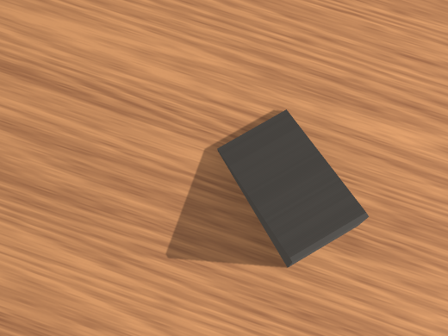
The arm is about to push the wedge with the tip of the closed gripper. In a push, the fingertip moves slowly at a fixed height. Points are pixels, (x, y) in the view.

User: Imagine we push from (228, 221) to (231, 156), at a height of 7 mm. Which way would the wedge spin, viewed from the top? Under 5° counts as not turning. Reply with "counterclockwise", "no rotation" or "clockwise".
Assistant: clockwise
